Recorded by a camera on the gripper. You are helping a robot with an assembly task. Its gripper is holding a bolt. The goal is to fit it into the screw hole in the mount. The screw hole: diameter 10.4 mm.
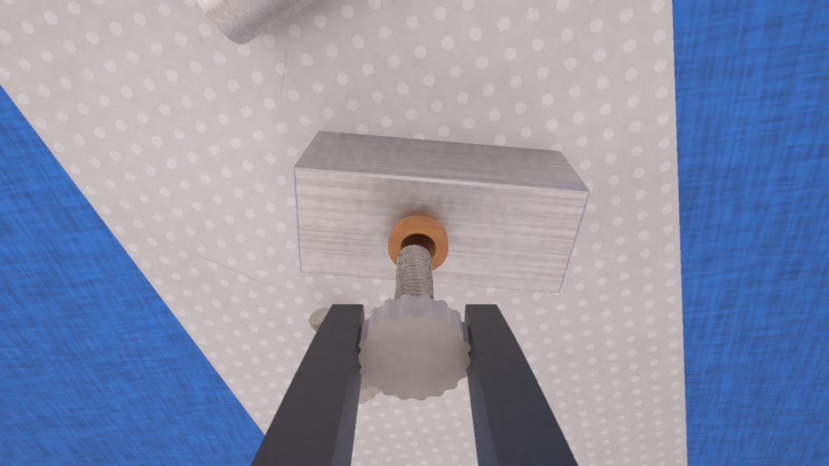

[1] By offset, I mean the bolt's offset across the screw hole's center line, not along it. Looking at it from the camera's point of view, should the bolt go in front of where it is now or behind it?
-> front
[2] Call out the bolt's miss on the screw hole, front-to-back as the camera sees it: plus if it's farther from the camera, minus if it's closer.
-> +2.2 mm
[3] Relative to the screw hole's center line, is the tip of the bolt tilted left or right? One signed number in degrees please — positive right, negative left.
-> -1
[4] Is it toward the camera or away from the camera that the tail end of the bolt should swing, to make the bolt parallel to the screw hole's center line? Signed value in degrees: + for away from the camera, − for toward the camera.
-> +2
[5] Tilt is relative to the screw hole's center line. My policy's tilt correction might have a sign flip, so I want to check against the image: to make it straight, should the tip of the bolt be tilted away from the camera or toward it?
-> The tip should be tilted toward the camera.
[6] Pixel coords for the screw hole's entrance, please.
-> (418, 248)
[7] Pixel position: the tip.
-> (414, 258)
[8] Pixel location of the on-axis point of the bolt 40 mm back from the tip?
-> (414, 359)
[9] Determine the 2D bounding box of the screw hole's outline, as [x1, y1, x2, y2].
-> [400, 233, 436, 263]
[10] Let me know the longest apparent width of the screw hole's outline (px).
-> 36 px
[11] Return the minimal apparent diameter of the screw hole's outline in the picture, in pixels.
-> 30 px
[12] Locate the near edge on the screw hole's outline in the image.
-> (418, 233)
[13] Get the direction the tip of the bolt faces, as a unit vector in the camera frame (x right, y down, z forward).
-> [0.00, -0.47, 0.88]
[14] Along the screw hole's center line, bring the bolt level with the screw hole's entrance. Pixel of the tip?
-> (414, 255)
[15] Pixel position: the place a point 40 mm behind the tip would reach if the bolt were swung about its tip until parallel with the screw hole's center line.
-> (409, 364)
